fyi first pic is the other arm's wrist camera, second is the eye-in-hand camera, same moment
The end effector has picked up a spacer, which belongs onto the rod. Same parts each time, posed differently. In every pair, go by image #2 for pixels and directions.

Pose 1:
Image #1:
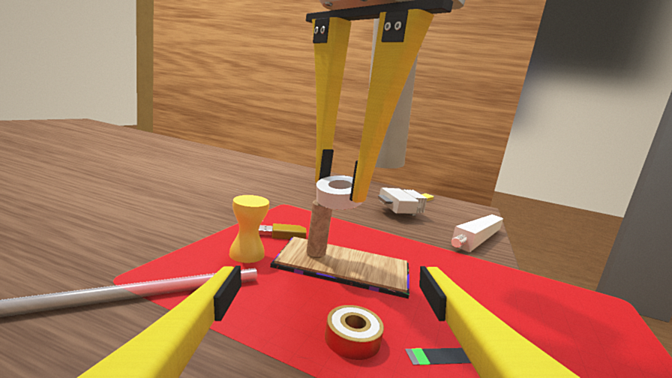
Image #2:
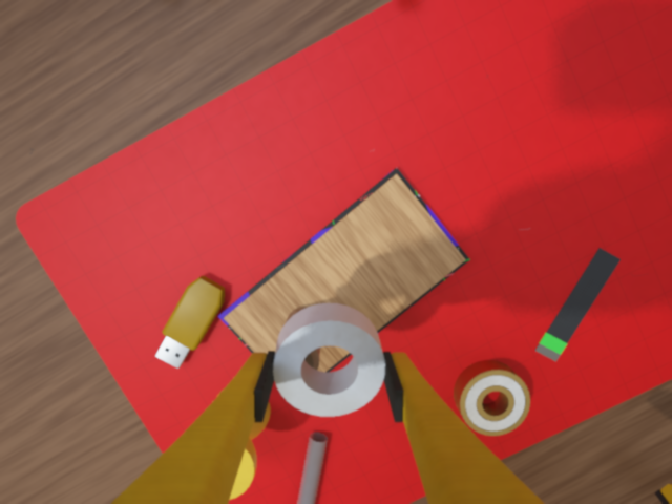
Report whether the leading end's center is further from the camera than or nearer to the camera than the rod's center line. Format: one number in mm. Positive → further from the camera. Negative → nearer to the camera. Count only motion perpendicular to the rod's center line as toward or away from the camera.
-8
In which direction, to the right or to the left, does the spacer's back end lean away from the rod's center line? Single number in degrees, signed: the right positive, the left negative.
3
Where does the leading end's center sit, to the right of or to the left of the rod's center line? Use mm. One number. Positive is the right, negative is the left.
10
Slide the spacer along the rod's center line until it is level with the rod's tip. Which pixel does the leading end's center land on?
(328, 344)

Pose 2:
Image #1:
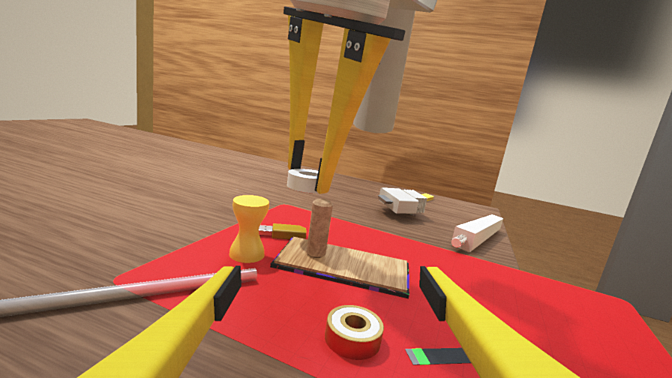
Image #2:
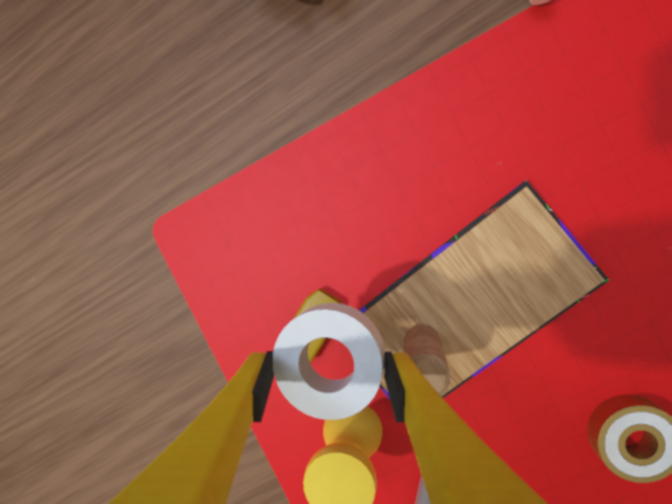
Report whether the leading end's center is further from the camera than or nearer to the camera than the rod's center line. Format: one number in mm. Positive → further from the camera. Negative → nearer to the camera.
-2
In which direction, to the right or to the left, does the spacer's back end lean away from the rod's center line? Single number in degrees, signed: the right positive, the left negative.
-2
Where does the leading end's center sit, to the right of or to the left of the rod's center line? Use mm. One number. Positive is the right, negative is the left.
-32
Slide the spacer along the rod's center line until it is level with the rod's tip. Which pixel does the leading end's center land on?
(333, 353)
